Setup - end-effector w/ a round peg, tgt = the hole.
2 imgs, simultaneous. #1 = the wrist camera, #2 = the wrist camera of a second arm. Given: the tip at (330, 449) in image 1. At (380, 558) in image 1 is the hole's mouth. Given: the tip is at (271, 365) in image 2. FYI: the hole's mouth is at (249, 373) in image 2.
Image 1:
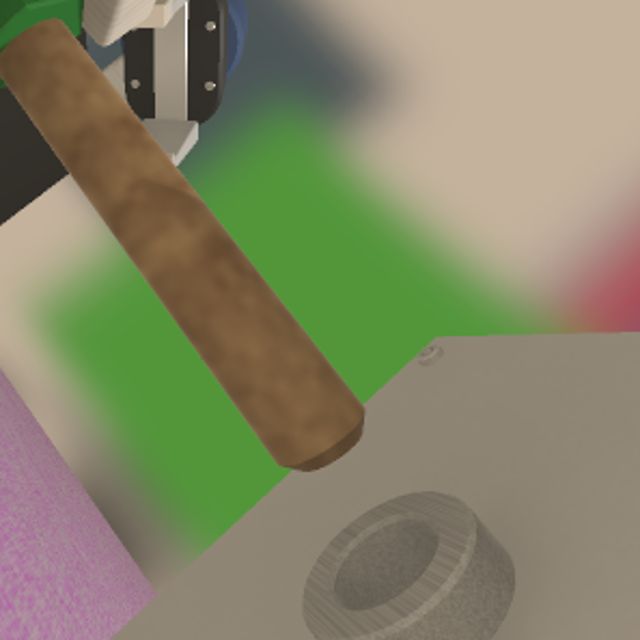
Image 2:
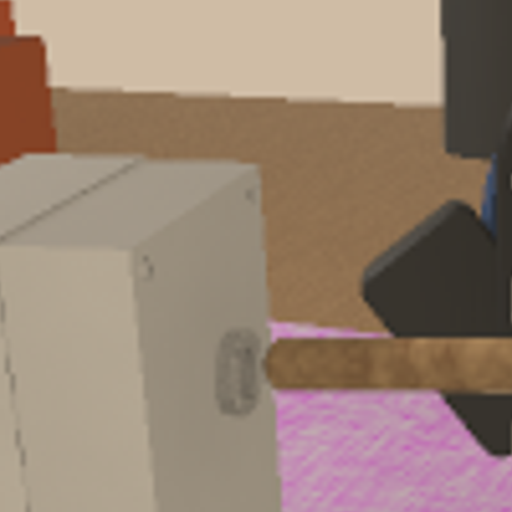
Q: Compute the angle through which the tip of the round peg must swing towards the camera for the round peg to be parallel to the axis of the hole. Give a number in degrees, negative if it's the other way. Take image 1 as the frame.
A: -3.6
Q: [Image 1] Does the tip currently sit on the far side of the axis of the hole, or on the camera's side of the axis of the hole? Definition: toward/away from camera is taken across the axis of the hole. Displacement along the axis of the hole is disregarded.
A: Far side
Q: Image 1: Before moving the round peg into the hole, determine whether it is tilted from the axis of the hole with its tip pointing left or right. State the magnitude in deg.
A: Left, 3.7°
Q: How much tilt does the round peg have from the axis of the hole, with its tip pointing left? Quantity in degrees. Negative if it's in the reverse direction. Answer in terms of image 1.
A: 3.7
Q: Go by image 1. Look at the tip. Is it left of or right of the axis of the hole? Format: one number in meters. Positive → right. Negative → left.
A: 0.0031
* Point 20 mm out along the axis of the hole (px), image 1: (234, 379)
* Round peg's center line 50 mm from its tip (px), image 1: (66, 95)
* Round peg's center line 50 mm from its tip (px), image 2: (501, 364)
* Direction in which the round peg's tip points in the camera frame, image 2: [-0.93, -0.02, 0.38]
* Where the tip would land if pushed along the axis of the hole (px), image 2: (239, 363)
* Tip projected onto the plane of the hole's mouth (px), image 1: (383, 512)
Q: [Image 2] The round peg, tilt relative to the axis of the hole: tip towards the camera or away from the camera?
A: Away
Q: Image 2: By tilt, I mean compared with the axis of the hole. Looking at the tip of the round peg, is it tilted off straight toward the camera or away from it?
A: Away
